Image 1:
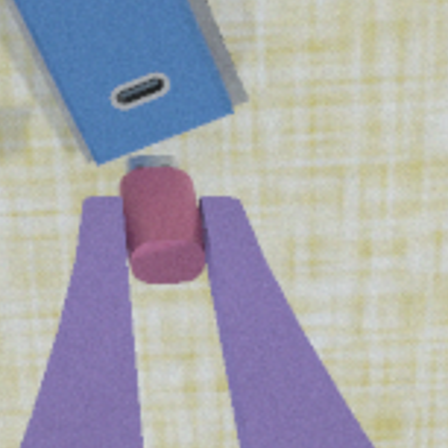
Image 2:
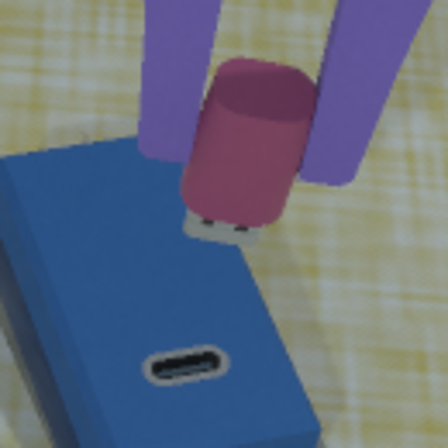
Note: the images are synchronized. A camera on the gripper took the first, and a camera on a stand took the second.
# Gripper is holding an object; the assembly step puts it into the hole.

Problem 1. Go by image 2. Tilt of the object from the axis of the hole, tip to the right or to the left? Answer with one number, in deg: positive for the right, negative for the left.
-2

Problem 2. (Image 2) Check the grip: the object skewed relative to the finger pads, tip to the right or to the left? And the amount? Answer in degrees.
left, 2°

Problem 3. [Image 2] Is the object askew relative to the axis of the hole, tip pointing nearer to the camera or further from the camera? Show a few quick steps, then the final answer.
Tip at (219, 234)
20 mm back along its center line: (256, 116)
If it were straight, that would be at (252, 105)
The difference has a component of 9.9 px nearer to the camera
At about 7.07 px/mm, that's 9.9 / 7.07 = 1.4 mm
Its rear end leans asin(1.4 / 20) = 4° that way, so its tip points further from the camera
Answer: further

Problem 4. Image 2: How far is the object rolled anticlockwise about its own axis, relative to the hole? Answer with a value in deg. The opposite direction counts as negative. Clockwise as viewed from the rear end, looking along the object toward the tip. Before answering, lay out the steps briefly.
Across its tip, its midline runs from (182, 227) to (257, 241)
Matched to the hole, that would run from (184, 240) to (255, 228)
So it's rolled about 24° clockwise
Answer: -24
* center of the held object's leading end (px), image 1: (150, 161)
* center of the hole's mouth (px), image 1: (140, 91)
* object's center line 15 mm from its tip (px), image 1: (161, 221)
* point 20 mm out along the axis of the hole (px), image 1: (148, 150)
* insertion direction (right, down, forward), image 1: [-0.01, -0.45, 0.89]
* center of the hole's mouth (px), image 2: (186, 365)
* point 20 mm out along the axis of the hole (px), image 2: (214, 254)
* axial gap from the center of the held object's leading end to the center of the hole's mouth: 23.4 mm
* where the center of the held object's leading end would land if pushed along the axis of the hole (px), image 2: (186, 365)
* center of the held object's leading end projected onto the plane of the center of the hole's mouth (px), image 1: (140, 91)
